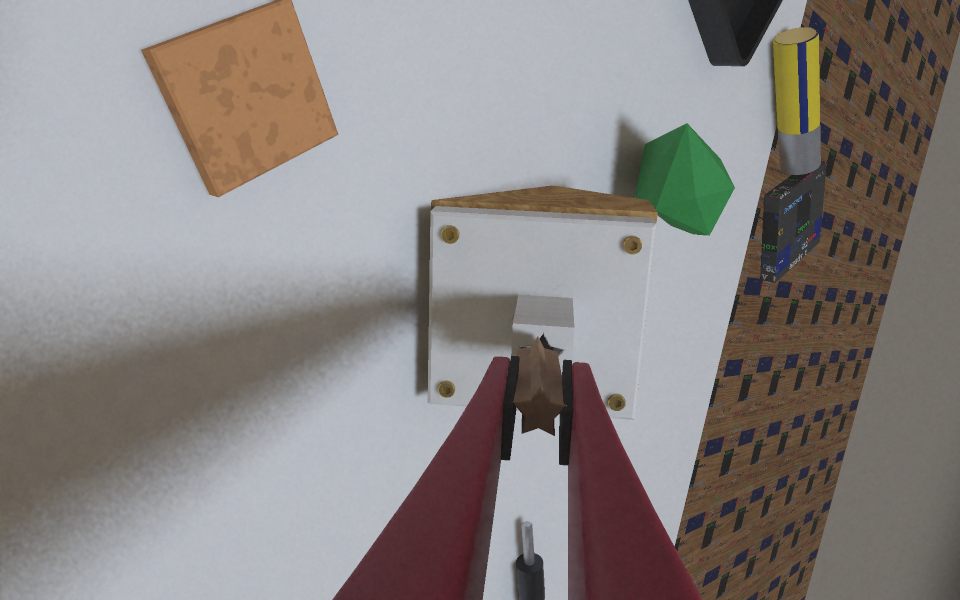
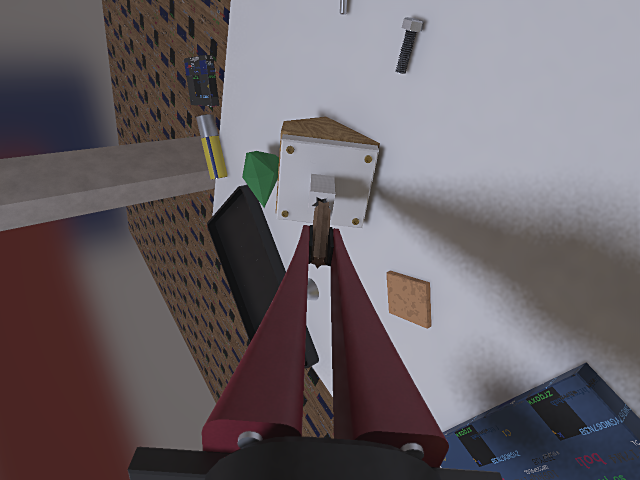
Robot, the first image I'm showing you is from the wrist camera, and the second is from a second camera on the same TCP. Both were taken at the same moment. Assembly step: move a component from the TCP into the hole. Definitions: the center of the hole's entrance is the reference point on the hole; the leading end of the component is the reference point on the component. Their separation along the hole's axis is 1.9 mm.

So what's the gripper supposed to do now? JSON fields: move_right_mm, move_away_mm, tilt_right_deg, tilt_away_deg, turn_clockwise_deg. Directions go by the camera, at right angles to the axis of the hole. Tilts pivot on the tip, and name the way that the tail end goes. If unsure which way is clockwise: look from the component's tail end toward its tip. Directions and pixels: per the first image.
{"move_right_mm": 1.1, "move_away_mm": 0.3, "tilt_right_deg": -2, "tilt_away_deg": 9, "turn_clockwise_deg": 0}
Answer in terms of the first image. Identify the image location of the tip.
(536, 356)
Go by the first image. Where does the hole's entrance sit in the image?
(541, 355)
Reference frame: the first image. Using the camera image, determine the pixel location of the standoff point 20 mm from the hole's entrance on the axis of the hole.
(539, 390)
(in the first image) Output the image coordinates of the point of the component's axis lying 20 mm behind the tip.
(537, 378)
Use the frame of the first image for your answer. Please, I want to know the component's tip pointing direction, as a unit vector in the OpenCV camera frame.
[0.07, -0.14, 0.99]
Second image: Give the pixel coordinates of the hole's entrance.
(321, 204)
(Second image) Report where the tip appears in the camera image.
(323, 206)
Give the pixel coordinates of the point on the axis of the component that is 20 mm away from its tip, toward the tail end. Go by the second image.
(321, 229)
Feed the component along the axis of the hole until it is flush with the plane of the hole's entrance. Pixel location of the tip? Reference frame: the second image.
(323, 205)
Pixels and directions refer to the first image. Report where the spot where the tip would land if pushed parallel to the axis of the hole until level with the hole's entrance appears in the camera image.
(536, 353)
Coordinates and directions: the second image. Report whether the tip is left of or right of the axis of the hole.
right
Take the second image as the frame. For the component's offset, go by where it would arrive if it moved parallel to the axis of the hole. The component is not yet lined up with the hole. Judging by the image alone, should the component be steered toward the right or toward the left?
Toward the left
